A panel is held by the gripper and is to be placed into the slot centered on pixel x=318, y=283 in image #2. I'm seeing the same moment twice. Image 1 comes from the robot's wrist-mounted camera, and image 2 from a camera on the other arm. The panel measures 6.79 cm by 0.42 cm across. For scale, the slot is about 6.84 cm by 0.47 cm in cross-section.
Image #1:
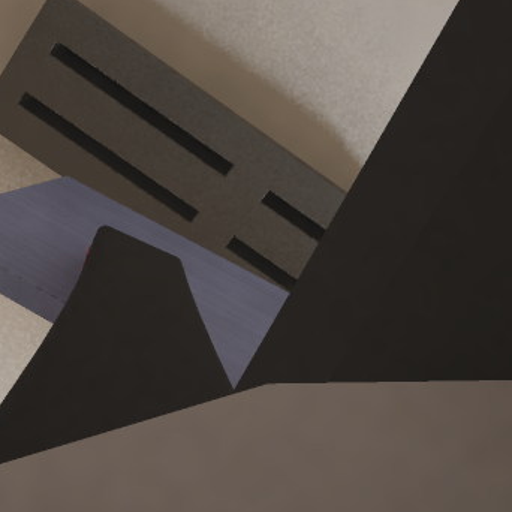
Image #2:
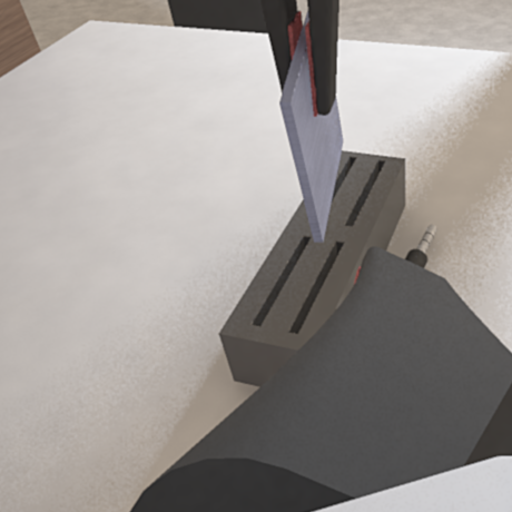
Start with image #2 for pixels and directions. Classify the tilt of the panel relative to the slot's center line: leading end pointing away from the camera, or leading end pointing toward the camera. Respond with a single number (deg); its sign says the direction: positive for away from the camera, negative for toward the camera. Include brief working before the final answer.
If it were straight, the panel would be seen about 56° from end-on
It's seen about 46° from end-on
Its tail end leans 56 - 46 = 10° toward the camera, so its leading end points away from the camera
Answer: 10

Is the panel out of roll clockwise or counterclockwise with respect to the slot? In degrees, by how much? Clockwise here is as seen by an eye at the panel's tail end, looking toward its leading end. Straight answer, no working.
10° counterclockwise

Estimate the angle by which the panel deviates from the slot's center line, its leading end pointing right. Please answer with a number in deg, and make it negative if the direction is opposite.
4

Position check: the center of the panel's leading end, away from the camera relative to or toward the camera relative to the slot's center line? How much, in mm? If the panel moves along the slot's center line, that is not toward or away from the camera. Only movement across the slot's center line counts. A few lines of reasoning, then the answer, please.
Leading end at (329, 188), slot at (318, 283)
Gap along the axis ≈ 39.7 mm
Pushed straight in, it lands at (336, 250)
Its miss has a component of 30.7 px away from the camera
Scale that way ≈ 1.28 px/mm
Offset = 30.7 / 1.28 = 24.0 mm
Answer: 24.0 mm away

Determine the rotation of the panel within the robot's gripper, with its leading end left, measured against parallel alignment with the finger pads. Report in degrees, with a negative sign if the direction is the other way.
-2

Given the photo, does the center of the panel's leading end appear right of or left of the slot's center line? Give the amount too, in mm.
11.2 mm right

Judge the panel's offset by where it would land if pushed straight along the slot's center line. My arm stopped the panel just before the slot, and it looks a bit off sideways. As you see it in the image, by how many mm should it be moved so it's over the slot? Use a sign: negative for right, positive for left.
+11.2 mm
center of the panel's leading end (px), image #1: (172, 239)
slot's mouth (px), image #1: (109, 158)
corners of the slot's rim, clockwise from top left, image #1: (25, 91), (198, 211), (190, 222), (17, 103)
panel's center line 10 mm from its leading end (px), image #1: (165, 246)
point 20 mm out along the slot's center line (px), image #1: (101, 169)
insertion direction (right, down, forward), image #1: [0.08, -0.24, 0.97]
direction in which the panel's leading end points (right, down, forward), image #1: [0.23, -0.14, 0.96]
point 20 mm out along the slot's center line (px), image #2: (314, 253)
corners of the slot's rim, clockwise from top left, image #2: (336, 240), (344, 242), (297, 333), (288, 331)
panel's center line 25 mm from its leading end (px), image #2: (322, 149)
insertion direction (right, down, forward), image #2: [0.04, 0.71, 0.70]
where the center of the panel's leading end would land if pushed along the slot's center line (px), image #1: (174, 205)

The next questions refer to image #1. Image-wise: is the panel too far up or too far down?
Too far down

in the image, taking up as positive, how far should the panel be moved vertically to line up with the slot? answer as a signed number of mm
+15.3 mm

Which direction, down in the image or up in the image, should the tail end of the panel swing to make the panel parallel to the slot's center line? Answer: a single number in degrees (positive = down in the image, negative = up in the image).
6

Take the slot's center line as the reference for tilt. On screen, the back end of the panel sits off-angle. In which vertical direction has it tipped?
Up
